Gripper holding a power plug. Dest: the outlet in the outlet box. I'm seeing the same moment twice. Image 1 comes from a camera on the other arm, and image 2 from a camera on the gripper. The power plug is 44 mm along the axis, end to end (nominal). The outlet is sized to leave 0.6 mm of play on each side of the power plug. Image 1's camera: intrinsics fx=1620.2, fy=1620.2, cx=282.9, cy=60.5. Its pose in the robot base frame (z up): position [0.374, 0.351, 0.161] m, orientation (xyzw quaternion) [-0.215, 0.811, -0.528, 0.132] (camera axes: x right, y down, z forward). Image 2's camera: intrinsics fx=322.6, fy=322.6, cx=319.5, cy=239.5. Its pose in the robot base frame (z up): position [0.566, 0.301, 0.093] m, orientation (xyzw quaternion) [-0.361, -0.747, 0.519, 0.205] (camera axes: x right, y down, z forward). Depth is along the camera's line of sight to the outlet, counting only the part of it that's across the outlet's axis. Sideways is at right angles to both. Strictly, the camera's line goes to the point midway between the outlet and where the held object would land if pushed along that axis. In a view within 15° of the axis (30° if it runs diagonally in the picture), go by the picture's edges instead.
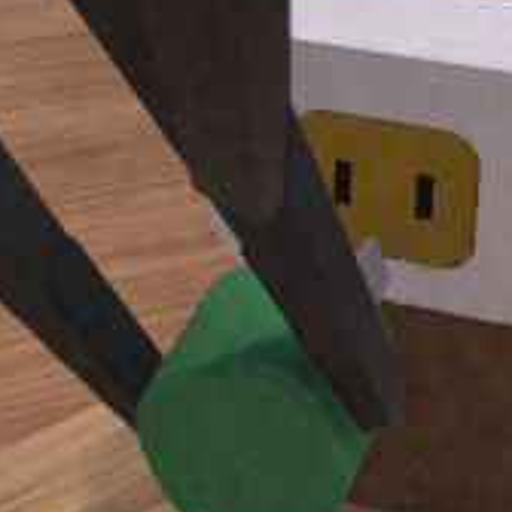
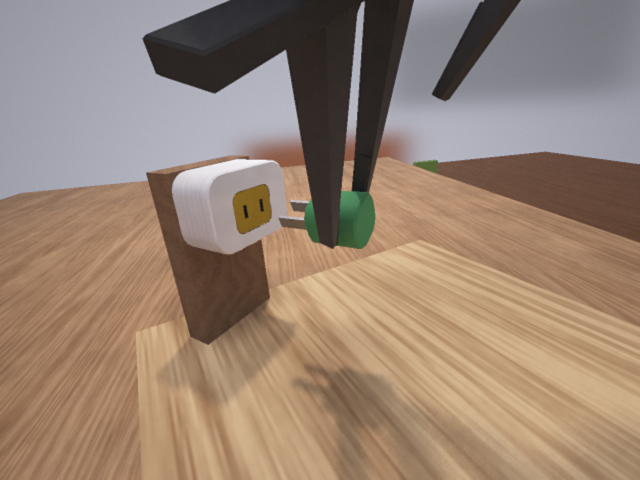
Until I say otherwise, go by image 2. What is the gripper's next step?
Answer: Tilt the power plug's tail end 3° toward the camera, pivoting on its tip. Twist it 22° clockwise, as seen from its tail end. Then slide it straight in.
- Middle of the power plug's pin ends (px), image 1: (335, 264)
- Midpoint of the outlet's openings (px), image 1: (383, 189)
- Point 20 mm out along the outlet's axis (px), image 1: (341, 254)
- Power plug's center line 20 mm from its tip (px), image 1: (295, 343)
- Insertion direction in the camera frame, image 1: [0.34, -0.38, 0.86]
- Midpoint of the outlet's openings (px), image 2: (253, 208)
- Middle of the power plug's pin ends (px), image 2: (286, 213)
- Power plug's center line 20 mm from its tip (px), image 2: (320, 216)
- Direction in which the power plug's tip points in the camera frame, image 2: [-0.88, -0.12, 0.46]
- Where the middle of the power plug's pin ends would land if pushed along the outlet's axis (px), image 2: (253, 209)
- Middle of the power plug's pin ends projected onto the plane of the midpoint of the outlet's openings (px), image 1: (383, 191)
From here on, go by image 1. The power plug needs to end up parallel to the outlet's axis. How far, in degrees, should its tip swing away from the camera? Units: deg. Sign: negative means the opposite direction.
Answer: -2
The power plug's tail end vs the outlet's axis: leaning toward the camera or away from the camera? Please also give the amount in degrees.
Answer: 2° toward
